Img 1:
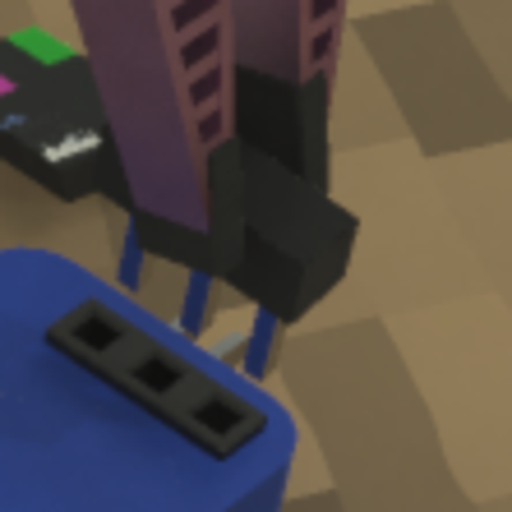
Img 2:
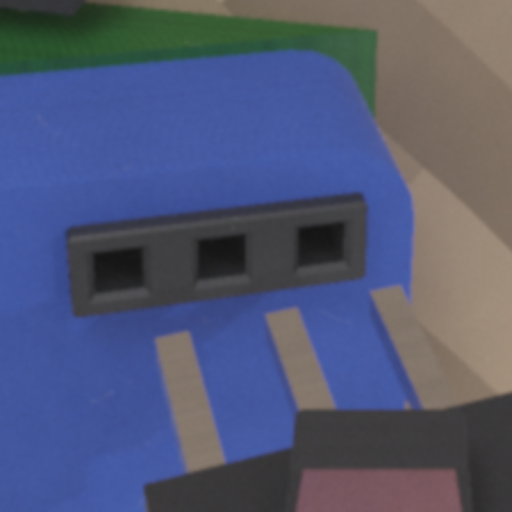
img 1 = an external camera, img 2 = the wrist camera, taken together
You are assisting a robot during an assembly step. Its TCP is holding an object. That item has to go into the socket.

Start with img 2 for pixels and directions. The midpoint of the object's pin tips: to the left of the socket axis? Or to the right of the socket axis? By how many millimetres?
right, 5 mm
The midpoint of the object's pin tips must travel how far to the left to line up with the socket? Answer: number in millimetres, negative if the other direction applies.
5
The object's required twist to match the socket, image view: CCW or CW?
CW
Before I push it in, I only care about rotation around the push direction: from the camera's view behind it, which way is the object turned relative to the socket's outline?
Counterclockwise
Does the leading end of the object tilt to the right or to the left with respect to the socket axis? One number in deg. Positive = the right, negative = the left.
-3
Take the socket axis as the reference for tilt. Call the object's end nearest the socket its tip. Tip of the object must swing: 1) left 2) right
2
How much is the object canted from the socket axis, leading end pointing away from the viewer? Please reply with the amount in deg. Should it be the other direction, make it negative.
-7
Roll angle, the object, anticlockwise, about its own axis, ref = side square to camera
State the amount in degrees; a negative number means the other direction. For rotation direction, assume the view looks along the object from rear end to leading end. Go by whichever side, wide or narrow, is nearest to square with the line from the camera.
-14
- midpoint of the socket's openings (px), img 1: [157, 371]
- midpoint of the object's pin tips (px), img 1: [195, 324]
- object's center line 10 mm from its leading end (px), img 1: [205, 283]
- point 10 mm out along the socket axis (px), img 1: [167, 324]
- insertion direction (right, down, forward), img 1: [-0.26, 0.72, 0.64]
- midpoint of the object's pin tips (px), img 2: [281, 322]
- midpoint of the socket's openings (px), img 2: [222, 261]
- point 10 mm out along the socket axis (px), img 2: [235, 314]
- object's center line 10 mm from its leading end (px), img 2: [306, 390]
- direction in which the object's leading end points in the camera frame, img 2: [-0.32, -0.47, 0.82]
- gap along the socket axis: 13 mm
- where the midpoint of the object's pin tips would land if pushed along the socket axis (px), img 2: [261, 253]
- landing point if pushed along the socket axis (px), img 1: [182, 386]
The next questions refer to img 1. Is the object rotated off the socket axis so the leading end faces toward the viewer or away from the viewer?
away
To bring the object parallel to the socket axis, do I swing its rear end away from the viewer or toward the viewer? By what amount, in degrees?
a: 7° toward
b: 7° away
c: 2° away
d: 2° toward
b
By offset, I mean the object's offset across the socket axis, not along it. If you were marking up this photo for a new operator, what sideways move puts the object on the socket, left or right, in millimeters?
Left, 4 mm
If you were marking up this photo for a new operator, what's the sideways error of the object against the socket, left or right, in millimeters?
Right, 4 mm
